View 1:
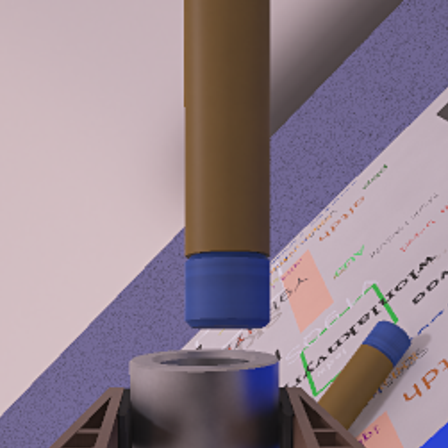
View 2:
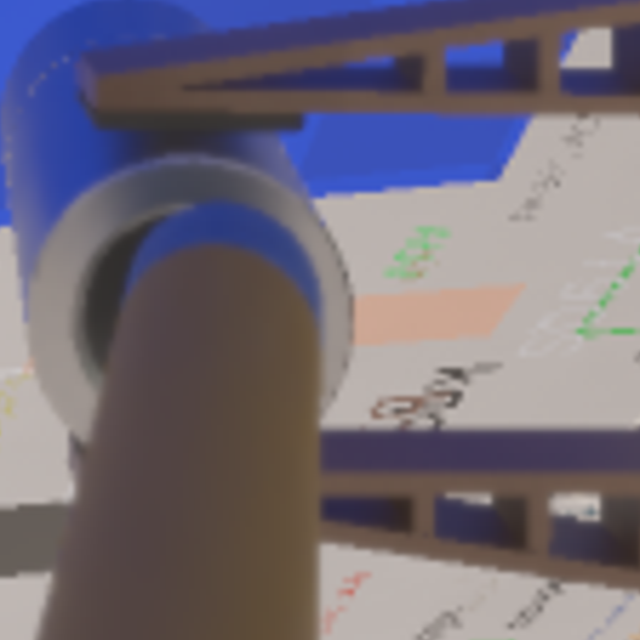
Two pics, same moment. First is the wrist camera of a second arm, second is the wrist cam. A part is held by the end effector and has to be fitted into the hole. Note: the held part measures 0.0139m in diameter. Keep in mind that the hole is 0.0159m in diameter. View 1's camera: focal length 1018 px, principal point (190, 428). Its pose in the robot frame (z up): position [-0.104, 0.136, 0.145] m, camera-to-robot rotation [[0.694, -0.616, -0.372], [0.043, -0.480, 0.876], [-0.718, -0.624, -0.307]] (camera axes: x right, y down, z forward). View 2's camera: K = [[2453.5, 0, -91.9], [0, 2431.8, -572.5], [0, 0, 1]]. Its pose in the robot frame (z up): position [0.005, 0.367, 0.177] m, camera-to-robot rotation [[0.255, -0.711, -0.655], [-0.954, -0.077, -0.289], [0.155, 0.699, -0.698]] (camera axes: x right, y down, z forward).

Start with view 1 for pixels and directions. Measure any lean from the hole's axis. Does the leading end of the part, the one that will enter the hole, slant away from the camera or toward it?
toward
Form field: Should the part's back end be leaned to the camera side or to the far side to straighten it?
The back end should be leaned 10° to the camera side.
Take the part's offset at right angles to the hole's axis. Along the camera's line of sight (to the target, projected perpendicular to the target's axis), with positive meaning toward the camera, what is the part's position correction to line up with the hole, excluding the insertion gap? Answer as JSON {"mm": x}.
{"mm": -1.8}
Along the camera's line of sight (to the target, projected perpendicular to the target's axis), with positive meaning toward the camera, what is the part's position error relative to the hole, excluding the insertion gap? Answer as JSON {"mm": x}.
{"mm": 1.8}
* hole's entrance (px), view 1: (204, 358)
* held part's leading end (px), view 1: (227, 327)
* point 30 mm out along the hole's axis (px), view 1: (201, 170)
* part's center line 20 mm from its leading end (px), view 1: (227, 203)
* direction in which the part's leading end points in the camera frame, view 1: [0.00, 1.00, 0.04]
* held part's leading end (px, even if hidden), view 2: (225, 293)
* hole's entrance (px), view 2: (190, 321)
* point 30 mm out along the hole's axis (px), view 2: (244, 489)
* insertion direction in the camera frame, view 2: [0.00, 0.01, 1.00]
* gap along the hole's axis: 5.2 mm
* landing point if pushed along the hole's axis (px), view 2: (216, 269)
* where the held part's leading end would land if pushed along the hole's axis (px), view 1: (228, 359)
